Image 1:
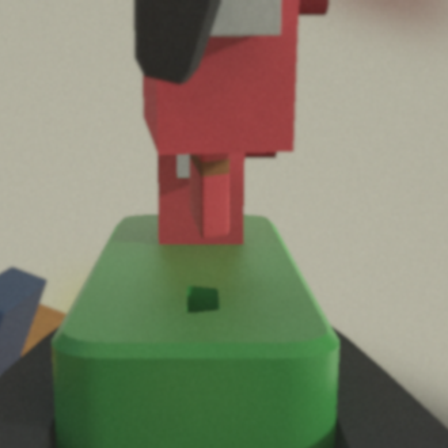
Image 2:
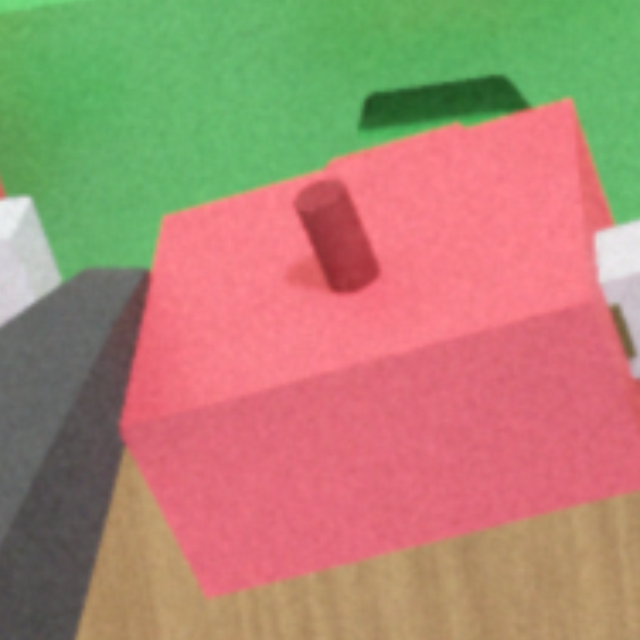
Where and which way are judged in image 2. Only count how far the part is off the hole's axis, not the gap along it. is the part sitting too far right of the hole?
no
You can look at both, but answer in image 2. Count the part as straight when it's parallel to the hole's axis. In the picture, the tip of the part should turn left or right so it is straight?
right
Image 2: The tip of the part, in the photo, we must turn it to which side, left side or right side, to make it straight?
right
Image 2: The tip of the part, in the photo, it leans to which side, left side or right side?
left
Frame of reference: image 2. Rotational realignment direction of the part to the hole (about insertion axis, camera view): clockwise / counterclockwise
clockwise
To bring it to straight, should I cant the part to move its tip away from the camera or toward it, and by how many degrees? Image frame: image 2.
Tip toward the camera, 1.8°
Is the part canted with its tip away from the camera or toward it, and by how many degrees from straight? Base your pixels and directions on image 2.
Tip away from the camera, 1.8°
